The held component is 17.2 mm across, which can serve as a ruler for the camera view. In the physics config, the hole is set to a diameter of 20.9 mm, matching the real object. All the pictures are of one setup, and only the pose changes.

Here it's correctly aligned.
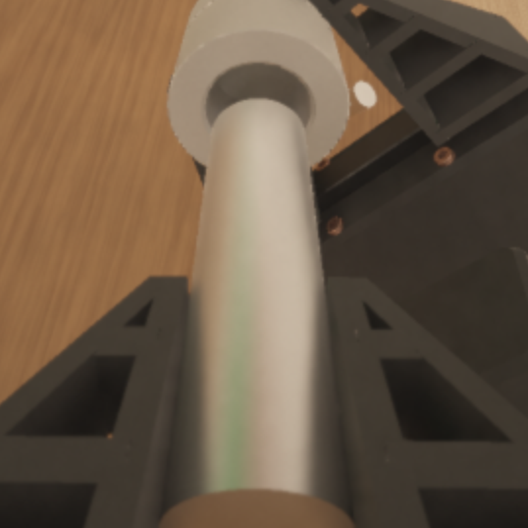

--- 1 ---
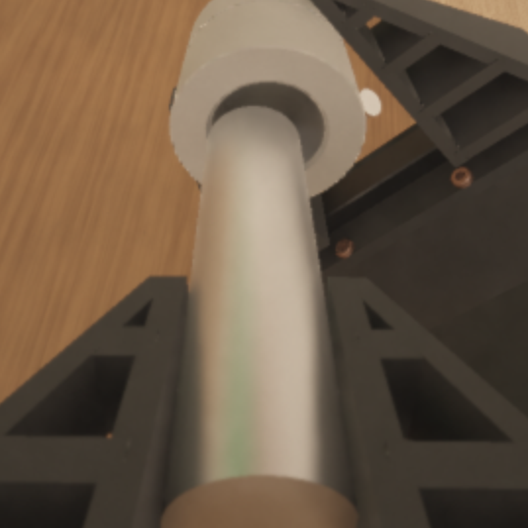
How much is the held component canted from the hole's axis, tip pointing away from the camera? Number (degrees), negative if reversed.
3

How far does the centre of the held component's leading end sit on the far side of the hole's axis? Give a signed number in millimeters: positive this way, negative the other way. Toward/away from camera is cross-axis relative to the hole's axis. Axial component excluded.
2.4

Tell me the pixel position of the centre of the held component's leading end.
(253,146)

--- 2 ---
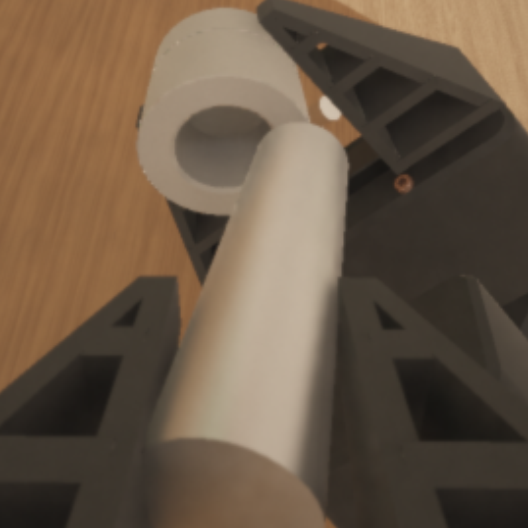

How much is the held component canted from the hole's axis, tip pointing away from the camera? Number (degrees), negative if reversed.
10

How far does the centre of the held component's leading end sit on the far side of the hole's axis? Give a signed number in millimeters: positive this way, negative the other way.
-2.6

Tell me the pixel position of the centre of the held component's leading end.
(301,164)

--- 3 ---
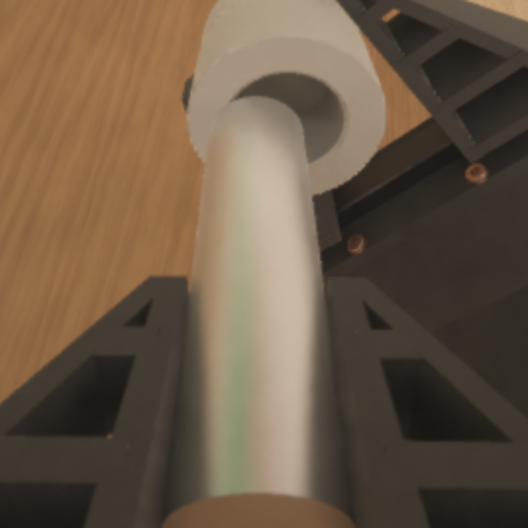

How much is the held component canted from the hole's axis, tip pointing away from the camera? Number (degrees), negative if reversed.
-1

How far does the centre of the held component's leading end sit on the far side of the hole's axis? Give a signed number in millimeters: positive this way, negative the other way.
1.9

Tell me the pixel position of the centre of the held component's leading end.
(256,136)

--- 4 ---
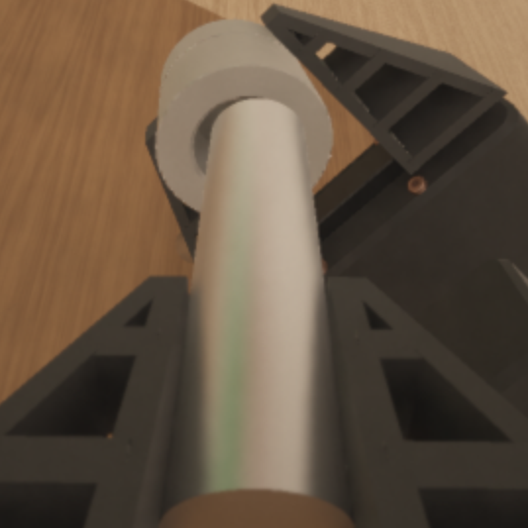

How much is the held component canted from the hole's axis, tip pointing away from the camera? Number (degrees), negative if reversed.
-6

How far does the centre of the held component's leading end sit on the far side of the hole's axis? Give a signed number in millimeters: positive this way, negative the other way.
-5.9

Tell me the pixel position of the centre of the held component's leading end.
(258,138)

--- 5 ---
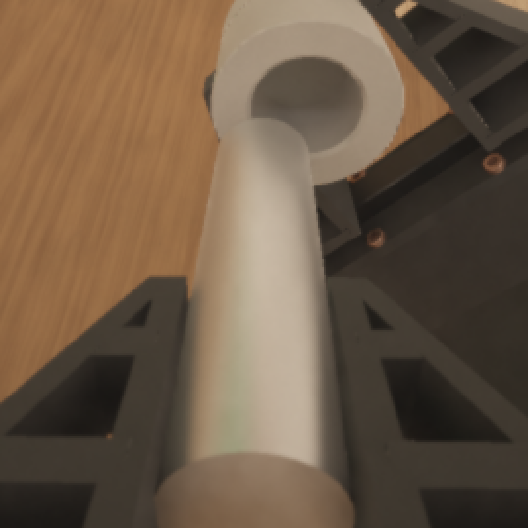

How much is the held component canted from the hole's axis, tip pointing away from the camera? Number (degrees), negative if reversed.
5

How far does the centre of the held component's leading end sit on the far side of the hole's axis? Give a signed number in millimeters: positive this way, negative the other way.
7.4

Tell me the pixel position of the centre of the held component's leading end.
(262,158)

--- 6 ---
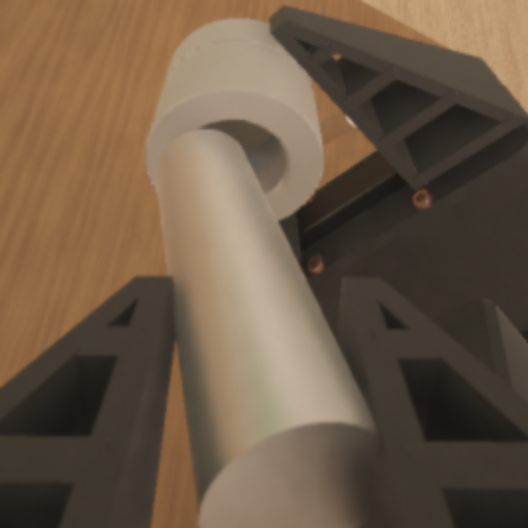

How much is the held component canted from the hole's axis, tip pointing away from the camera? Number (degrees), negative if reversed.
13

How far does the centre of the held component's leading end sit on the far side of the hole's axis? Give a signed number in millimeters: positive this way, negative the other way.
-3.0

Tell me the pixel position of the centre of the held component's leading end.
(202,171)

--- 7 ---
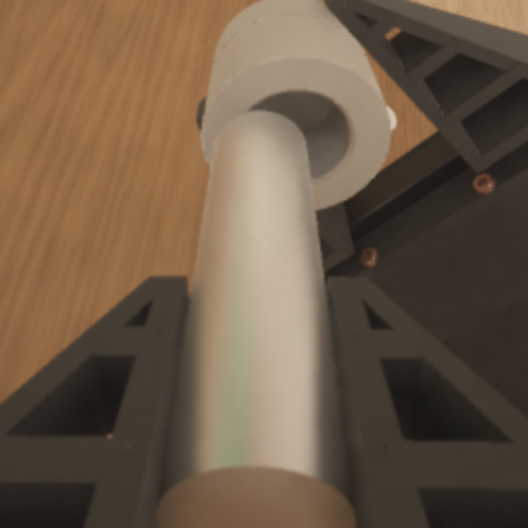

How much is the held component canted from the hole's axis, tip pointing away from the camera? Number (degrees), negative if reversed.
2

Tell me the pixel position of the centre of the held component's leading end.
(260,151)
